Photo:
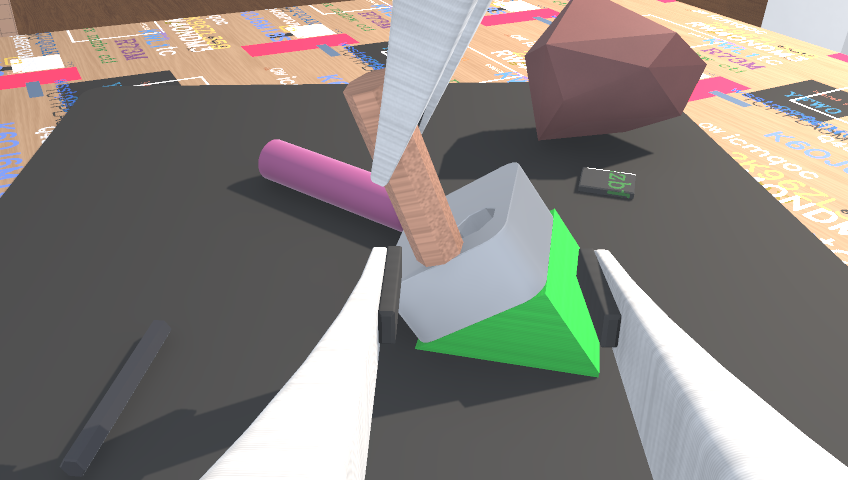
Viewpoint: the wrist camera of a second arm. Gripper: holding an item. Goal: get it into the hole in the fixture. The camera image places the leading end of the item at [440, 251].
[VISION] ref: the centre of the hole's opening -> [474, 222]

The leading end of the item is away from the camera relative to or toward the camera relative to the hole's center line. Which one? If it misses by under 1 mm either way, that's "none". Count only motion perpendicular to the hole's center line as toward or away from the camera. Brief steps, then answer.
Tip at [440, 251], hole at [474, 222]
Gap along the axis ≈ 2.4 mm
Pushed straight in, it lands at [444, 256]
Its miss has a component of 11.1 px toward the camera
Scale that way ≈ 1.08 px/mm
Offset = 11.1 / 1.08 = 10.3 mm
Answer: toward

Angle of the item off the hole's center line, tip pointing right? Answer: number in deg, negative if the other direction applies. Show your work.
Tip at [440, 251]
50 mm back along its center line: [383, 115]
If it were straight, that would be at [348, 125]
The difference has a component of 34.3 px right
At about 3.39 px/mm, that's 34.3 / 3.39 = 10.1 mm
Its back end leans asin(10.1 / 50) = 12° that way, so its tip points left
Answer: -12

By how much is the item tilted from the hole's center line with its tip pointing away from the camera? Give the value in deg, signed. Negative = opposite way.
+12
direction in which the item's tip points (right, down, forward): [0.34, 0.79, 0.51]
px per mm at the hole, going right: 3.0
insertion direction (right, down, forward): [0.56, 0.76, 0.33]
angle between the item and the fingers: 37 degrees
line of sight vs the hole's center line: 70 degrees
